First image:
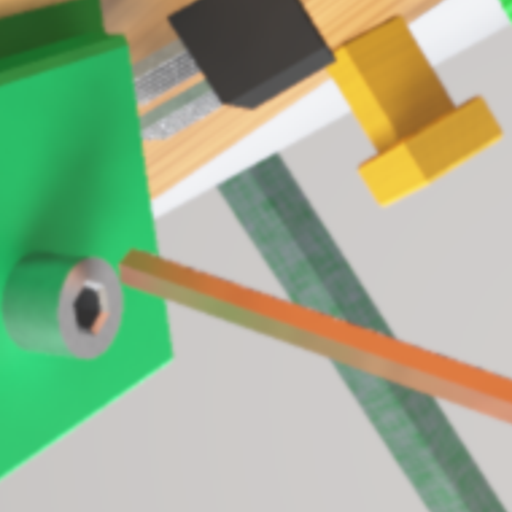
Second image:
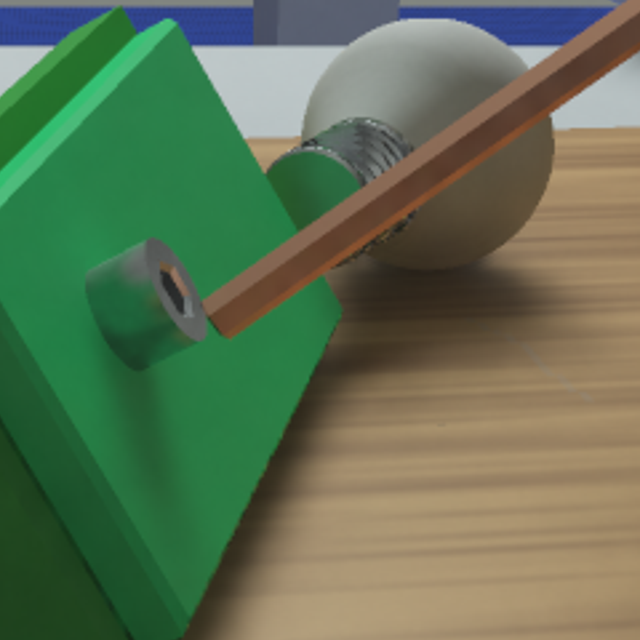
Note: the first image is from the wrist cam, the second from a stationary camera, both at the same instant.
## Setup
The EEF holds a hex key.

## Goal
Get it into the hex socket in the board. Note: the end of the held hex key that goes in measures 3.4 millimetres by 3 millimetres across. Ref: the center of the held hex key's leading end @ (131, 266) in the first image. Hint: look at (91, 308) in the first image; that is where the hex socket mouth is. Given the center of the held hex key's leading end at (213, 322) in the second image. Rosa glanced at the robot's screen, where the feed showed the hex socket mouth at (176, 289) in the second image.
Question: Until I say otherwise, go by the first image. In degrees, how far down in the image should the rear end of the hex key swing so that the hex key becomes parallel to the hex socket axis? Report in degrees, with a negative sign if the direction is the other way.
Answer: -10
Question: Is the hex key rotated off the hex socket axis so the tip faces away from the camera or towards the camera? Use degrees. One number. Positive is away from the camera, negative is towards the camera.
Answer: 8
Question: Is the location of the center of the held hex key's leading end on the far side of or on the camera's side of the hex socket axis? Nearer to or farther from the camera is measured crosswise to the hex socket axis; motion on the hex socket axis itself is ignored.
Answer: far side
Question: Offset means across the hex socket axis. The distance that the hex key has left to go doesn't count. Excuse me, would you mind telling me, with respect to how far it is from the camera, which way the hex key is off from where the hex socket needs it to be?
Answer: Too far from the camera
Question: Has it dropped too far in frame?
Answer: No
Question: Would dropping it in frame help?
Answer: Yes
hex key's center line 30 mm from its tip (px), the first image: (439, 375)
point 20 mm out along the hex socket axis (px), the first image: (317, 337)
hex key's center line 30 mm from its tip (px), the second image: (565, 73)
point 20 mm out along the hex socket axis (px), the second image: (418, 164)
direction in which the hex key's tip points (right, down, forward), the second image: [-0.80, 0.57, 0.15]
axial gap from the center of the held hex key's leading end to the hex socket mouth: 2.2 mm
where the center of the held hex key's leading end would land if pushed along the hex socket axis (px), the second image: (187, 335)
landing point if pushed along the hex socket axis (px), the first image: (108, 263)
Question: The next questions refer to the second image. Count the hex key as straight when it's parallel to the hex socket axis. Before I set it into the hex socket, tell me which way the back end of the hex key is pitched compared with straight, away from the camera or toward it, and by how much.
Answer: Away from the camera by 10°
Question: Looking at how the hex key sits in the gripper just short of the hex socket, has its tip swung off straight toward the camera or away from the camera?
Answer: Its tip has swung 10° toward the camera.
